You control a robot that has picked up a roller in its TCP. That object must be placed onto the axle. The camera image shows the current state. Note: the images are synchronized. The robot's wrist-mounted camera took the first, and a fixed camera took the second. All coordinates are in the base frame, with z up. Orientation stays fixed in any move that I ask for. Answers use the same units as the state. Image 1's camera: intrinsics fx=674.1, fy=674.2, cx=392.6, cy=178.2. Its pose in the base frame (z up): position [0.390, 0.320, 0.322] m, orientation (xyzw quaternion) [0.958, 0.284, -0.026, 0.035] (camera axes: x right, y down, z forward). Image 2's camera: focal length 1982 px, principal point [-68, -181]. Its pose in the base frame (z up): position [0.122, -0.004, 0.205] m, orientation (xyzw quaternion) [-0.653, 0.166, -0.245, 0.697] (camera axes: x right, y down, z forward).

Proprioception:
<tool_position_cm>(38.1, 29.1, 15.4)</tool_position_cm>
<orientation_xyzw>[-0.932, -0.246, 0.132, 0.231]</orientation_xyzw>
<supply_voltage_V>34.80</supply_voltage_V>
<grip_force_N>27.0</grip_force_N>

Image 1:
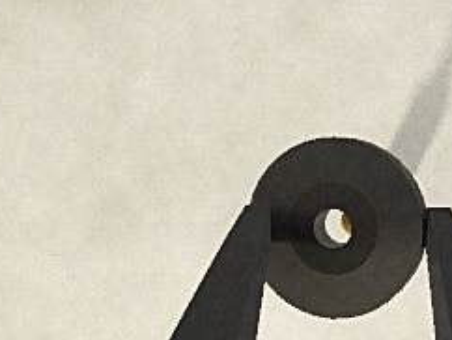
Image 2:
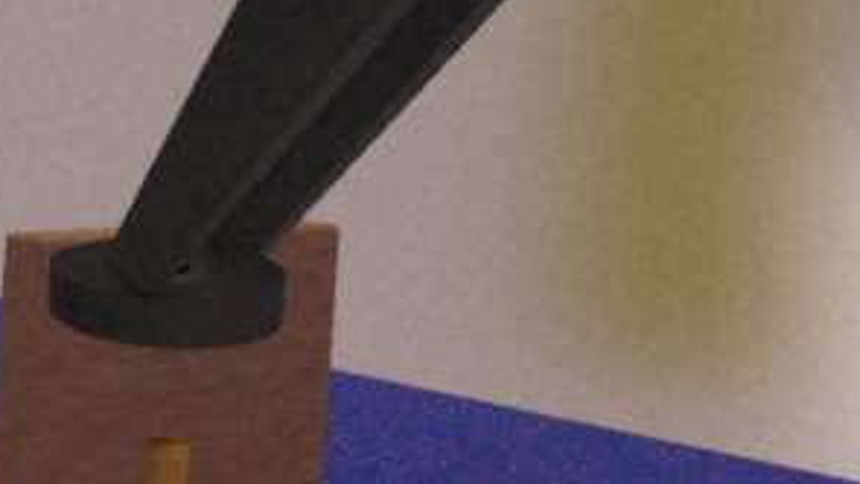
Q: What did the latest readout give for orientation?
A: [-0.932, -0.246, 0.132, 0.231]
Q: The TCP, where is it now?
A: (38.1, 29.1, 15.4)
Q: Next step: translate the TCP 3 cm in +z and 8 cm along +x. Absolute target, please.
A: (46.1, 29.1, 18.4)
